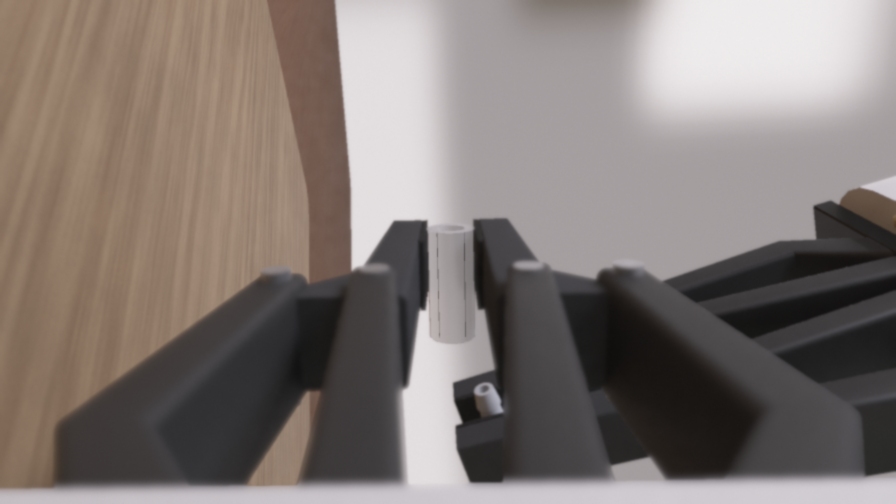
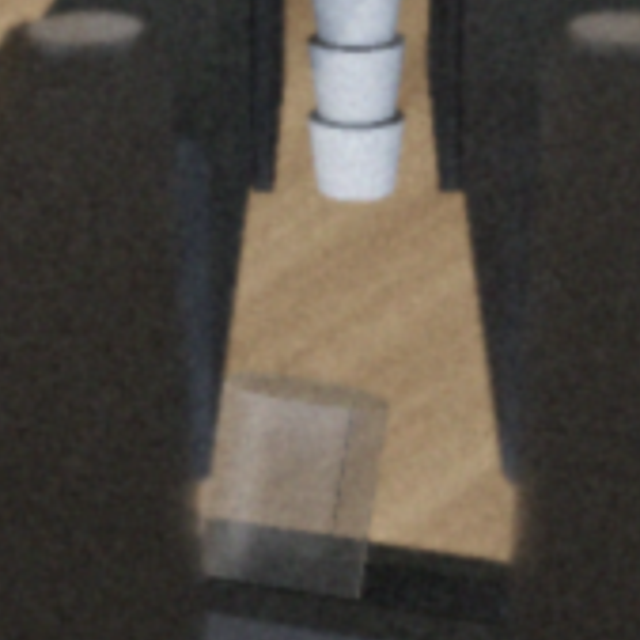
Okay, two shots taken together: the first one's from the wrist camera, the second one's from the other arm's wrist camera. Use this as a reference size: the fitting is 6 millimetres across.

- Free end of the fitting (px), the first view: [483, 389]
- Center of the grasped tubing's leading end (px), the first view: [452, 335]
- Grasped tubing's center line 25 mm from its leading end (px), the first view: [450, 233]
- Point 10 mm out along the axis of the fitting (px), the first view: [471, 355]
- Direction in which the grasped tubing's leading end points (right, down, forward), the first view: [0.02, 0.97, 0.24]
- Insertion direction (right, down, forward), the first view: [0.30, 0.88, 0.38]
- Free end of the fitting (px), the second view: [356, 187]
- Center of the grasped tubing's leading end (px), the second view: [306, 387]
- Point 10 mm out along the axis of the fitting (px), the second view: [356, 337]
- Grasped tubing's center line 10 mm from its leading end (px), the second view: [282, 541]
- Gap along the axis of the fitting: 15 mm
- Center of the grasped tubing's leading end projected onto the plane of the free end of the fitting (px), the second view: [305, 170]
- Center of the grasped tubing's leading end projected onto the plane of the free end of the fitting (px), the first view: [470, 384]

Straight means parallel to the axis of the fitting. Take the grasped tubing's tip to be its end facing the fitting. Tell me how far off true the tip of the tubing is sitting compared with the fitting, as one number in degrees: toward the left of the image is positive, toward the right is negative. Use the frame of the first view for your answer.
17°

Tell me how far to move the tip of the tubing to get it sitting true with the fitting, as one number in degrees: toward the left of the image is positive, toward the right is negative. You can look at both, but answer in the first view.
-17°

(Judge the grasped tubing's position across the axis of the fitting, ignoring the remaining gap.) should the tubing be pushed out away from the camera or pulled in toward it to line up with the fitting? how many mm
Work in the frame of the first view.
pulled in toward the camera, 4 mm

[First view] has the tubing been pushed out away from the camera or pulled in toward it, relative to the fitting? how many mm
pushed out away from the camera, 4 mm

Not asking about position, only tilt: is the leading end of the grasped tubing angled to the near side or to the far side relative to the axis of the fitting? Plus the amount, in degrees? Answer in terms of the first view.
Near side, 7 degrees

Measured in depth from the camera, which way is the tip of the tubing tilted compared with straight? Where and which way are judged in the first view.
Toward the camera

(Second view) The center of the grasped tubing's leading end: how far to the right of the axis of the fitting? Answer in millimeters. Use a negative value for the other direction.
-3

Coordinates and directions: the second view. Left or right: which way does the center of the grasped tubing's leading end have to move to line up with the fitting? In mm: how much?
Right, 3 mm

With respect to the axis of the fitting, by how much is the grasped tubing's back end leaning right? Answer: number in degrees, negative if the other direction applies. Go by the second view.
-9

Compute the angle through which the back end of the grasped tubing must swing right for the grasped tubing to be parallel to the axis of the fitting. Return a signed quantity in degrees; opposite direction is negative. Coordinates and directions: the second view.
9
